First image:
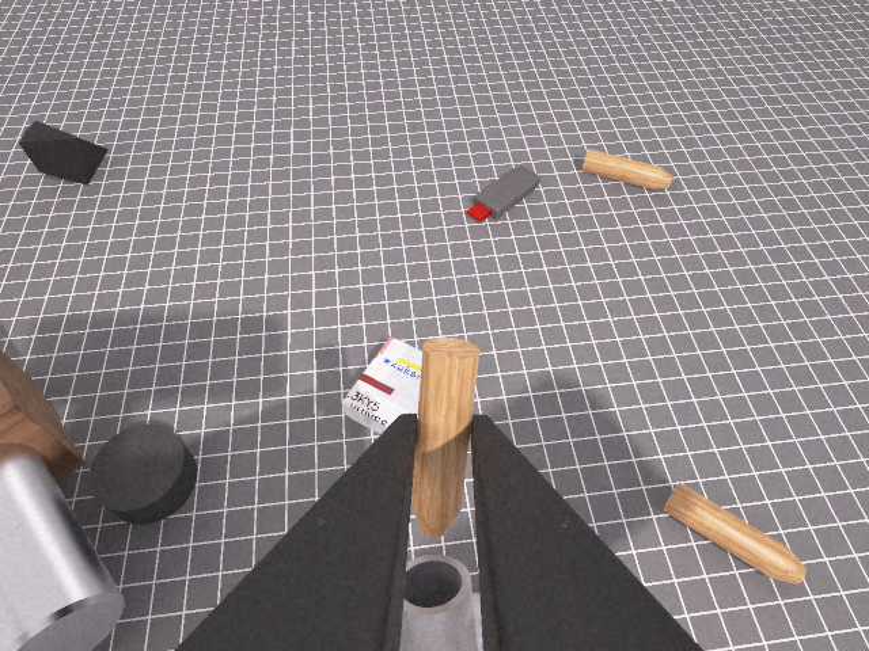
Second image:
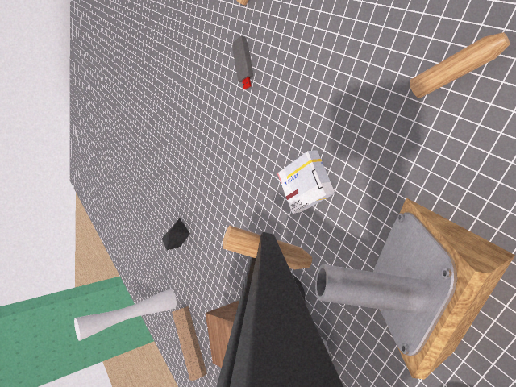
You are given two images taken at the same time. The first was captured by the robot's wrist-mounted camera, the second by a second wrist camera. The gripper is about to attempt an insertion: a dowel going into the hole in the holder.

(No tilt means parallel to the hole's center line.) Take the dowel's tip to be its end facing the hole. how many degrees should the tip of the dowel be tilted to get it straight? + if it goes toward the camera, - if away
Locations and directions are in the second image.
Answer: +7°
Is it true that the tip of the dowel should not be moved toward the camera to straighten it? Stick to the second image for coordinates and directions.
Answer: No
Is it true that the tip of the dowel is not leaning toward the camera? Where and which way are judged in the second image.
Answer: Yes
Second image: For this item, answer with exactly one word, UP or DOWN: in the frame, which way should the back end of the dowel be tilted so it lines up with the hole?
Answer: DOWN
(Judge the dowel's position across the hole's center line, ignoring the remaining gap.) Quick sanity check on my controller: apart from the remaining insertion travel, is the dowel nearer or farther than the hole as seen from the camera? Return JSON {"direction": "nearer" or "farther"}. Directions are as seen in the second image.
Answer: {"direction": "farther"}
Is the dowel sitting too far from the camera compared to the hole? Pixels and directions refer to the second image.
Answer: Yes
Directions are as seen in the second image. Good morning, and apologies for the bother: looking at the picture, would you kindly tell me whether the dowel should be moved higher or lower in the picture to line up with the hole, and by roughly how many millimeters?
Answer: Lower, by 8 mm
